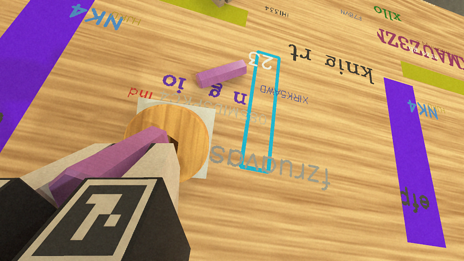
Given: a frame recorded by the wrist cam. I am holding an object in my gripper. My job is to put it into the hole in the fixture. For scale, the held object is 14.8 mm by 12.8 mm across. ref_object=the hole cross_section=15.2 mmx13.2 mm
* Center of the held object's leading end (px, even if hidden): (156, 138)
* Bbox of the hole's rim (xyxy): [154, 135, 178, 158]
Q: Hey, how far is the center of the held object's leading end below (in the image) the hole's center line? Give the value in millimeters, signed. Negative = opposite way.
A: -7.3
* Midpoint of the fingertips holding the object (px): (140, 154)
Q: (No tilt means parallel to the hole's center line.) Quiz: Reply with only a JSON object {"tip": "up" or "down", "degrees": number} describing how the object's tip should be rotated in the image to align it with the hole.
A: {"tip": "down", "degrees": 8}
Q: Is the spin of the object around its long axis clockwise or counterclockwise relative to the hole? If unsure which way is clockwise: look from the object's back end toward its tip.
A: Counterclockwise
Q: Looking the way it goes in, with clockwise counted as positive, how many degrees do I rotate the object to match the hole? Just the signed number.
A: +17
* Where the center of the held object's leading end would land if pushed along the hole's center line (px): (163, 135)
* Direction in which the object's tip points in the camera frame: [0.00, -0.25, 0.97]
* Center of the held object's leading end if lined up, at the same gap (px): (160, 152)
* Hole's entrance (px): (166, 147)
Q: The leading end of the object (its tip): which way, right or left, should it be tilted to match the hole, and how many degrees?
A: Left, 8°
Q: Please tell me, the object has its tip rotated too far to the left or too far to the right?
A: Too far to the right.
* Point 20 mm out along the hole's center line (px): (155, 156)
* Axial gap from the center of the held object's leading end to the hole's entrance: 12.0 mm
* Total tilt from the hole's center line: 12°
